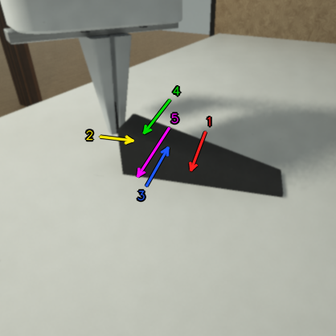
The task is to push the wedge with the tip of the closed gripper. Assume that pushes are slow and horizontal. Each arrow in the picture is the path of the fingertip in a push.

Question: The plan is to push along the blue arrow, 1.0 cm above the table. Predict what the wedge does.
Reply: It slides, and turns clockwise by about 30° (seen from above).
